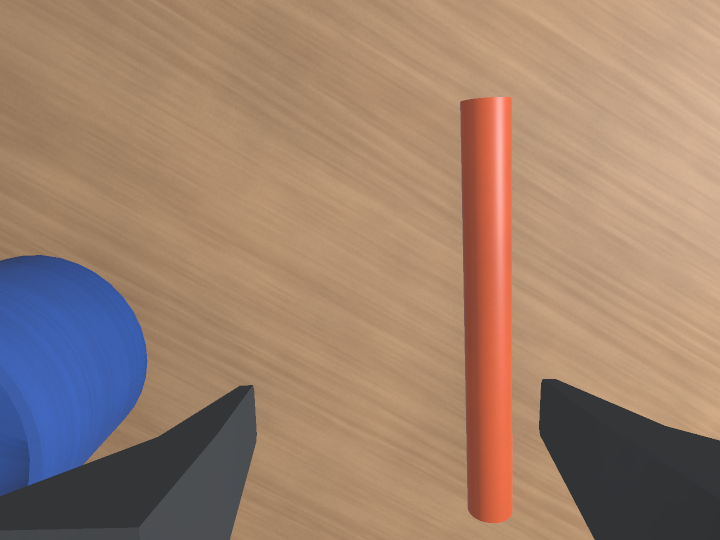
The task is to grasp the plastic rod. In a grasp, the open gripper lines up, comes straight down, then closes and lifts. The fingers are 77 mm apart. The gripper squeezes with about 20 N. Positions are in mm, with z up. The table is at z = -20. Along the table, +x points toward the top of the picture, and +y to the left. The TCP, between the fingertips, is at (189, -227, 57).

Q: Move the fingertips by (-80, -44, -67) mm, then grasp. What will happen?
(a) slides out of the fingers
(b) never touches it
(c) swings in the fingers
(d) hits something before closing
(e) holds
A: e

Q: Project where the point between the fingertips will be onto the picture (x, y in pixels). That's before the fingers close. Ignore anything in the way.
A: (487, 515)
